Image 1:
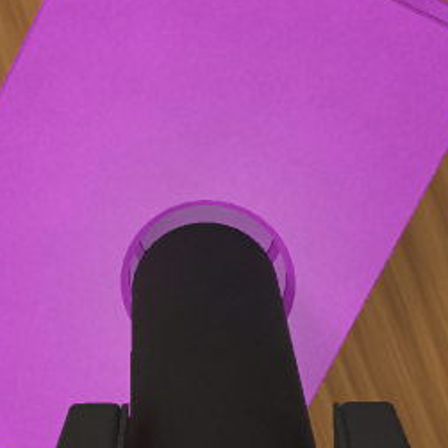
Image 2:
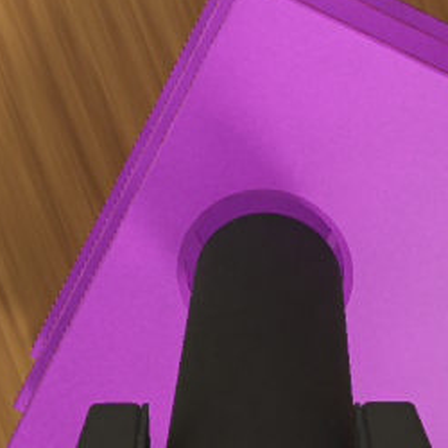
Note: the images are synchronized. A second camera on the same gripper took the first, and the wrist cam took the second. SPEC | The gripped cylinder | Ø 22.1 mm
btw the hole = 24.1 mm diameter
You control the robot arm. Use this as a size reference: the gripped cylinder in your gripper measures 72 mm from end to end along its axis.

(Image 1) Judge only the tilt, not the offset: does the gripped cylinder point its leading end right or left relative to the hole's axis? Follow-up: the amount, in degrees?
left, 2.5°

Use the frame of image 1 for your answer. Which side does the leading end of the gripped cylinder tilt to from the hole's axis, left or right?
left

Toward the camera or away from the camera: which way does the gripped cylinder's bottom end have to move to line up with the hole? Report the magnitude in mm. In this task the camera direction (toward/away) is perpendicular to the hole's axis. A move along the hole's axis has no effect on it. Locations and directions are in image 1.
away, 0.1 mm

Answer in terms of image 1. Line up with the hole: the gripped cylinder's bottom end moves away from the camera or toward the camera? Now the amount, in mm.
away, 0.1 mm
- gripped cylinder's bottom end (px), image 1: [205, 292]
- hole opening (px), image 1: [207, 283]
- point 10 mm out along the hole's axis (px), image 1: [208, 321]
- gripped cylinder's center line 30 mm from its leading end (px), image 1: [219, 425]
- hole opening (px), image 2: [264, 273]
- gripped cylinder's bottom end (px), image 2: [267, 283]
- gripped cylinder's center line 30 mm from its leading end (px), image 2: [262, 414]
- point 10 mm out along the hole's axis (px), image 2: [266, 310]
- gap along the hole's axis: 2.5 mm
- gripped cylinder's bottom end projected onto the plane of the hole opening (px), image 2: [267, 273]
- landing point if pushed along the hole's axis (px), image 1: [204, 283]

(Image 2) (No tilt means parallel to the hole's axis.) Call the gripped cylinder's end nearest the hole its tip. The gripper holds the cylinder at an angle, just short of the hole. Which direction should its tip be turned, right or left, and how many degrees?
Left, 2.5 degrees

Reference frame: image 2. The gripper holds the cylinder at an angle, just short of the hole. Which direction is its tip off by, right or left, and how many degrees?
Right, 2.5 degrees
